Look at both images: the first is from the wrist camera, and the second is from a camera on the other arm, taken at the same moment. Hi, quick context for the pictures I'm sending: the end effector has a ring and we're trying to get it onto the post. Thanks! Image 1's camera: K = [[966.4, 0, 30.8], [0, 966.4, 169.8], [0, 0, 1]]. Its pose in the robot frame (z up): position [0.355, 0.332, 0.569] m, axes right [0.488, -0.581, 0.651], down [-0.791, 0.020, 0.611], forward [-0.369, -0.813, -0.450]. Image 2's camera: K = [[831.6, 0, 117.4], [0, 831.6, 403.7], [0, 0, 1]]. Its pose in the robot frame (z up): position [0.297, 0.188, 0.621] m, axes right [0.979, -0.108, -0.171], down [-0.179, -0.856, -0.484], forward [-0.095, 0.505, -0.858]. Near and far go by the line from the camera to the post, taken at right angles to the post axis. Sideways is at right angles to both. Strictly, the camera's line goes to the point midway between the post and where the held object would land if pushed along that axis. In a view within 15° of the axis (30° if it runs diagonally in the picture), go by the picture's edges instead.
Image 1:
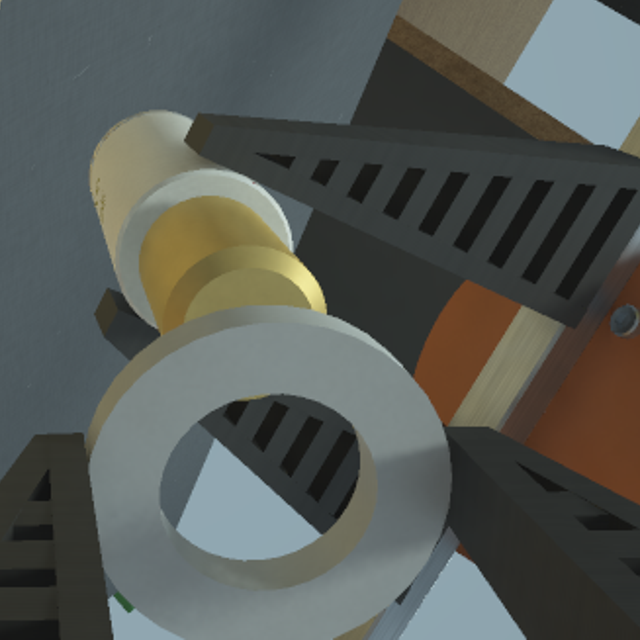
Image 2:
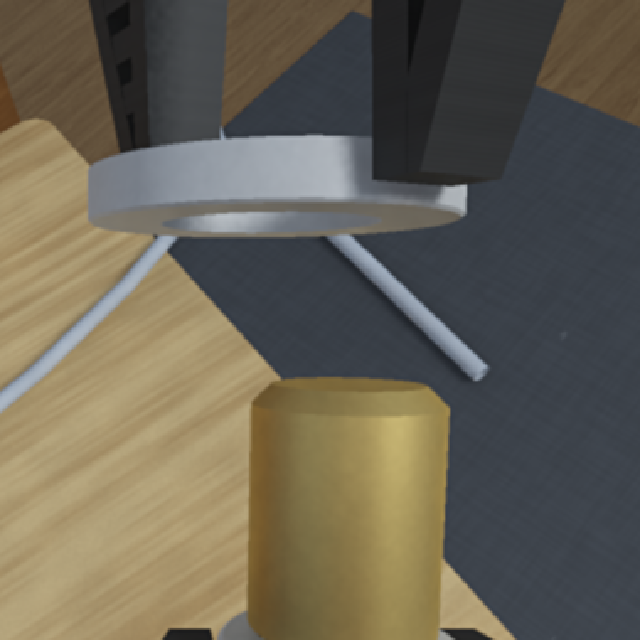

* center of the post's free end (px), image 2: (347, 384)
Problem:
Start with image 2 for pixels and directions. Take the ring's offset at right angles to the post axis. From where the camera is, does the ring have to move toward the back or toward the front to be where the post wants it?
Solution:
back
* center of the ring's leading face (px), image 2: (269, 223)
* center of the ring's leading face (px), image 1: (256, 468)
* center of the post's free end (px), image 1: (248, 331)
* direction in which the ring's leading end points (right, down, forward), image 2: [0.00, 0.99, 0.12]
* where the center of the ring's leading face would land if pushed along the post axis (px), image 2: (265, 385)
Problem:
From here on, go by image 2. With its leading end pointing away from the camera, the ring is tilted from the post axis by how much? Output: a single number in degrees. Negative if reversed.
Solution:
0
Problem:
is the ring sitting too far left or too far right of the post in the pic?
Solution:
too far left
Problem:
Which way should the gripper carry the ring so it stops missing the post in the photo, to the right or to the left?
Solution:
It should carry it to the right.
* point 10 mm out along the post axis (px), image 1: (271, 368)
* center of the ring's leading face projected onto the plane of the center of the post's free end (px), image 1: (223, 397)
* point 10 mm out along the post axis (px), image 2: (351, 282)
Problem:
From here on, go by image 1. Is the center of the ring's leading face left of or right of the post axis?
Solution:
left
